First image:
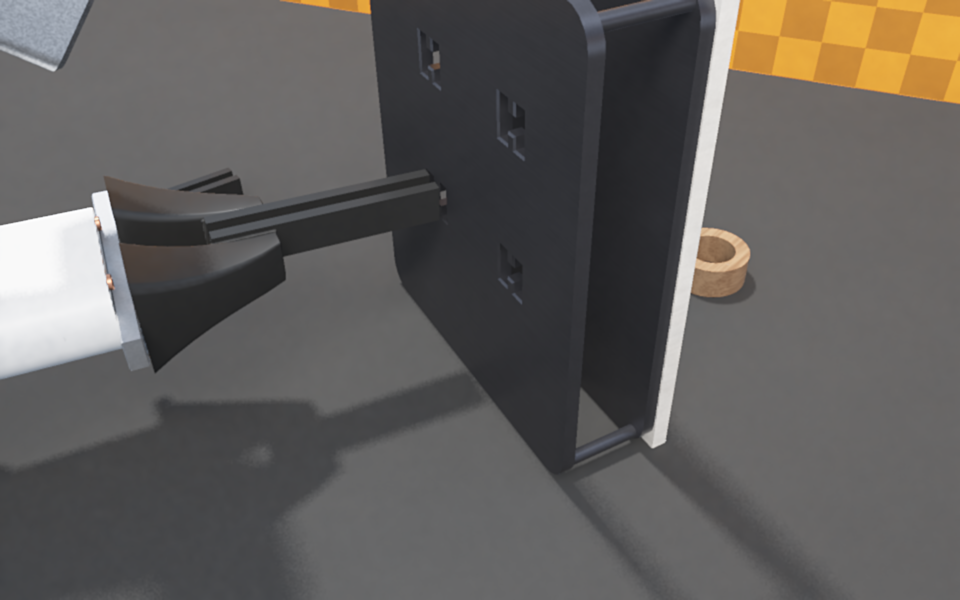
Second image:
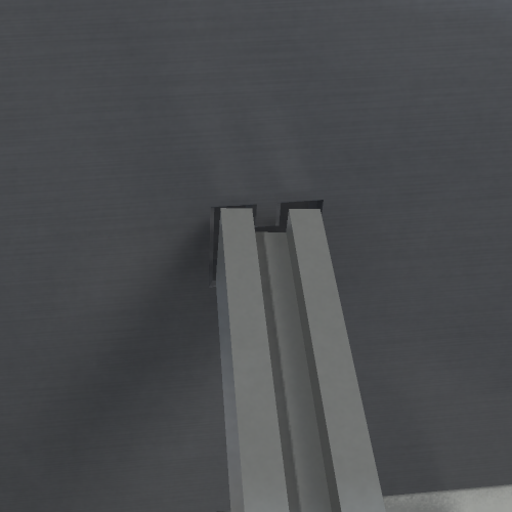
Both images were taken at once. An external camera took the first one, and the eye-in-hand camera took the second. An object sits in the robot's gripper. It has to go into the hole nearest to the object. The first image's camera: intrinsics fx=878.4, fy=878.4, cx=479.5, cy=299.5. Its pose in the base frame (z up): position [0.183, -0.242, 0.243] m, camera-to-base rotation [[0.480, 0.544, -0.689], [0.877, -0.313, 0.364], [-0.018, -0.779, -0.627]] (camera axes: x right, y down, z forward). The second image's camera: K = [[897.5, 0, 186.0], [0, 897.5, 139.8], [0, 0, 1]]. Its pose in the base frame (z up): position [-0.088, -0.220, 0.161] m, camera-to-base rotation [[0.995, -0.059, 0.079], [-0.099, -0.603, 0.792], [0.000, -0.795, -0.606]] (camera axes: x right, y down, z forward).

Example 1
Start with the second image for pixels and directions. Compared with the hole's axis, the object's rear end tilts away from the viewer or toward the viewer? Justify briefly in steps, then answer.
If it were straight, the object would be seen about 45° from end-on
It's seen about 43° from end-on
Its rear end leans 45 - 43 = 2° toward the viewer, so its leading end points away from the viewer
Answer: toward

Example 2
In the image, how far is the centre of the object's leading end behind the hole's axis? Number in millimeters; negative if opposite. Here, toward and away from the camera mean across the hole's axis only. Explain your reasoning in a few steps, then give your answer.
The second image: leading end at (266, 245), hole at (264, 244)
The first image: leading end at (432, 194), hole at (436, 196)
Let g be the gap along the axis, d the offset away from the second image's camera, and s the offset to the right in the second image
s ≈ 0.3 mm
In the second image it looks 0.2 mm out along the axis: 0.71 g + 0.71 d = 0.2
In the first image it looks -1.3 mm across the axis (down is positive): 0.93 d + 0.37 s = -1.3
Solving: g = 1.8 mm, d = -1.5 mm
Answer: -1.5

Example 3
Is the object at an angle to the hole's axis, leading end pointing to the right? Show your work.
Leading end at (266, 245)
30 mm back along its center line: (290, 423)
If it were straight, that would be at (310, 426)
The difference has a component of 18.5 px to the left
At about 8.68 px/mm, that's 18.5 / 8.68 = 2.1 mm
Its rear end leans asin(2.1 / 30) = 4° that way, so its leading end points to the right
Answer: yes

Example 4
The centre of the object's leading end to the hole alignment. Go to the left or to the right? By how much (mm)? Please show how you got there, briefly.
Leading end at (266, 245), hole at (264, 244)
Gap along the axis ≈ 1.7 mm
Pushed straight in, it lands at (264, 237)
Its miss has a component of 2.0 px to the right
Scale that way ≈ 6.95 px/mm
Offset = 2.0 / 6.95 = 0.3 mm
Answer: 0.3 mm left
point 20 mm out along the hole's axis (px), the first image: (387, 211)
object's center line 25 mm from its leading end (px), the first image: (367, 209)
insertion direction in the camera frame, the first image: [0.88, -0.31, 0.36]
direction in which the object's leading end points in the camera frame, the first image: [0.91, -0.25, 0.32]
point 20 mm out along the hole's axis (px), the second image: (290, 354)
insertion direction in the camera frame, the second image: [-0.10, -0.60, 0.79]
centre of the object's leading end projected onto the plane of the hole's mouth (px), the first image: (436, 193)

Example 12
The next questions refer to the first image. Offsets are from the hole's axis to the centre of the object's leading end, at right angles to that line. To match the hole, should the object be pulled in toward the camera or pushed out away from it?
Pushed out

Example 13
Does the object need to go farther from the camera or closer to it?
Farther from the camera, by 0.8 mm.
